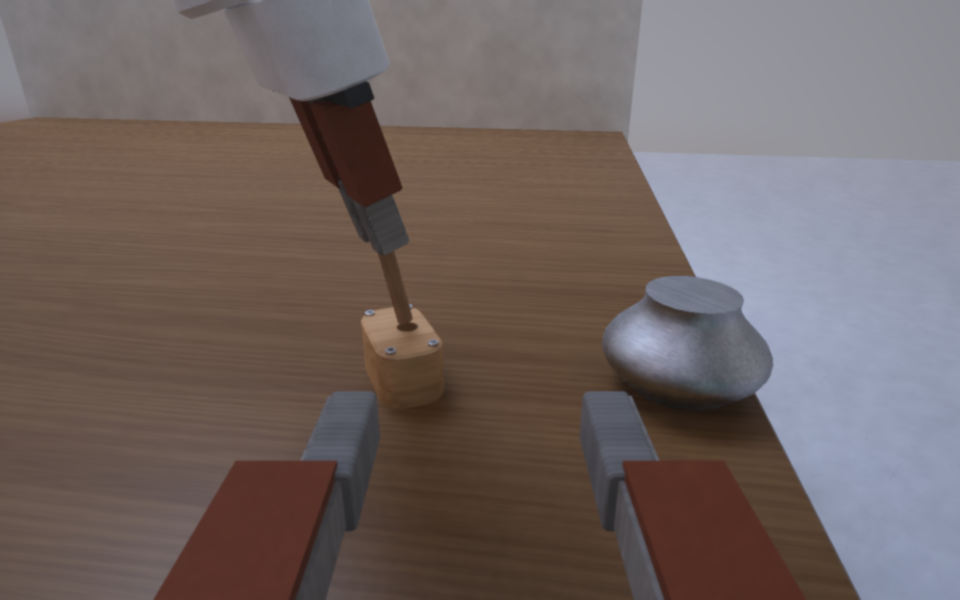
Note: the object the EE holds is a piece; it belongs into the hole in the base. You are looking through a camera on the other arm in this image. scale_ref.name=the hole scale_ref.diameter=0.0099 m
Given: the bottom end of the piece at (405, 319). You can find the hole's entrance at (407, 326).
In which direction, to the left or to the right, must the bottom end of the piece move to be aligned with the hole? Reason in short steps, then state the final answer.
Tip at (405, 319), hole at (407, 326)
Gap along the axis ≈ 3.7 mm
Pushed straight in, it lands at (405, 326)
Its miss has a component of 1.9 px to the left
Scale that way ≈ 2.13 px/mm
Offset = 1.9 / 2.13 = 0.9 mm
Answer: right
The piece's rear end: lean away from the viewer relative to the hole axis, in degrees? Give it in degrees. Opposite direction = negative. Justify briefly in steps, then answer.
If it were straight, the piece would be seen about 64° from end-on
It's seen about 63° from end-on
Its rear end leans 64 - 63 = 1° toward the viewer, so its tip points away from the viewer
Answer: -1
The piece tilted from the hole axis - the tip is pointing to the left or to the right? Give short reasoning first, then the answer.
Tip at (405, 319)
30 mm back along its center line: (388, 262)
If it were straight, that would be at (402, 259)
The difference has a component of 13.1 px to the left
At about 2.25 px/mm, that's 13.1 / 2.25 = 5.8 mm
Its rear end leans asin(5.8 / 30) = 11° that way, so its tip points to the right
Answer: right
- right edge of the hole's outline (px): (417, 325)
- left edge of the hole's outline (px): (396, 327)
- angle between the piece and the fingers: 8°
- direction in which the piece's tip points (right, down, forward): [0.19, 0.88, 0.45]
